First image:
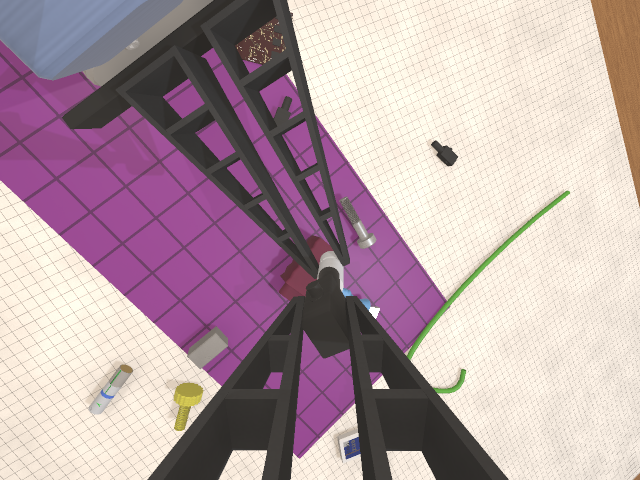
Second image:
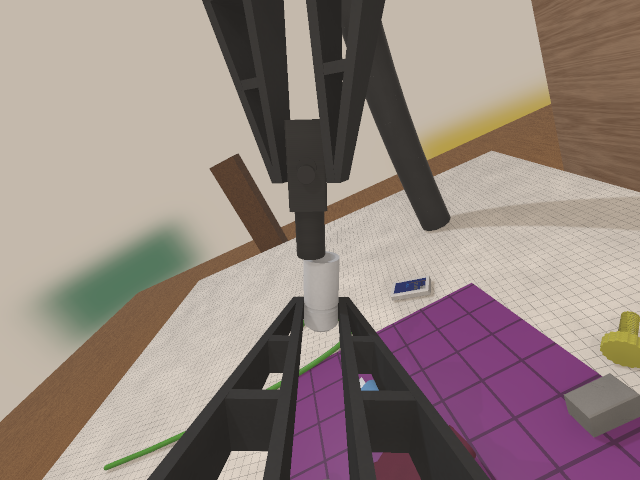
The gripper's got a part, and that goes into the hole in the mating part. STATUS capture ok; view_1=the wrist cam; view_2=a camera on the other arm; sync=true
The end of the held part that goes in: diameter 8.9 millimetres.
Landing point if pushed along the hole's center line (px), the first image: [329, 272]
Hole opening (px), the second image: [321, 256]
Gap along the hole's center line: 3 mm
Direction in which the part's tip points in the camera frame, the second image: [0.03, 0.95, 0.30]
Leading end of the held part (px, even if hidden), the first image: [329, 275]
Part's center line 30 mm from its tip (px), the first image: [327, 318]
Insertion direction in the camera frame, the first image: [0.07, -0.39, 0.92]
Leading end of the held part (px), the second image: [311, 255]
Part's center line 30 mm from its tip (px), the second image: [307, 155]
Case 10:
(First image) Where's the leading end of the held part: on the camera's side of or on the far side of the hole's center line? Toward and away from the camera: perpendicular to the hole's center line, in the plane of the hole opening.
Camera's side
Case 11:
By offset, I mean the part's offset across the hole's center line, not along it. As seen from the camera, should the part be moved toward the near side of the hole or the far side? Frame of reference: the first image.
far
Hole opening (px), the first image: [329, 286]
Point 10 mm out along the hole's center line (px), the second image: [321, 227]
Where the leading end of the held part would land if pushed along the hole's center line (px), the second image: [311, 263]
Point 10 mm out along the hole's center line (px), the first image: [328, 299]
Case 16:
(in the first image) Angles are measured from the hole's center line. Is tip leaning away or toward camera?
away
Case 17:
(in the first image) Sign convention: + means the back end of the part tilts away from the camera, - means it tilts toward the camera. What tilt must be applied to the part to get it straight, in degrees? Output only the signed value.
+1.5
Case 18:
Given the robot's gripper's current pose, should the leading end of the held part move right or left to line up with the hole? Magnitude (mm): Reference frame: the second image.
Right, 3 mm
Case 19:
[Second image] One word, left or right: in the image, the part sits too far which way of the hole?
left
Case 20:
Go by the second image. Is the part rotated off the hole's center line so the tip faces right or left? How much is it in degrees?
Right, 1.9 degrees
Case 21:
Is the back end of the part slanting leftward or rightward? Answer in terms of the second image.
It slants leftward.
